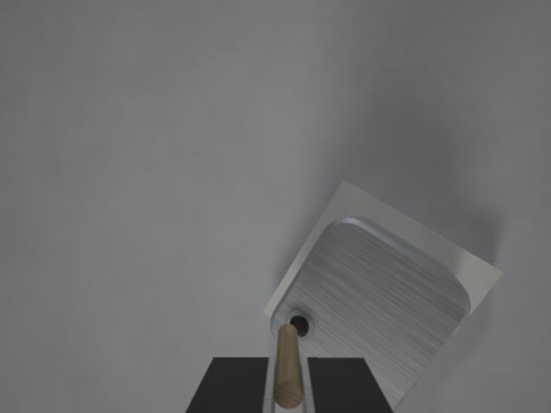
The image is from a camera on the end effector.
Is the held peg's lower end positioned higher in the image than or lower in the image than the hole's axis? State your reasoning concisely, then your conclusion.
Tip at [287, 333], hole at [298, 325]
Gap along the axis ≈ 8.8 mm
Pushed straight in, it lands at [296, 323]
Its miss has a component of 1.9 px up in the image
Scale that way ≈ 2.86 px/mm
Offset = 1.9 / 2.86 = 0.7 mm
Answer: Higher
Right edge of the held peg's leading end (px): [297, 333]
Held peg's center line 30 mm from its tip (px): [288, 385]
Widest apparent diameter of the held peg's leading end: 20 px
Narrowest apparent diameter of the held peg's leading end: 19 px
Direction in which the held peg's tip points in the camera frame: [0.04, 0.03, 1.00]
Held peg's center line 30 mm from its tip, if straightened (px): [243, 382]
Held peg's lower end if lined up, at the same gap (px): [290, 335]
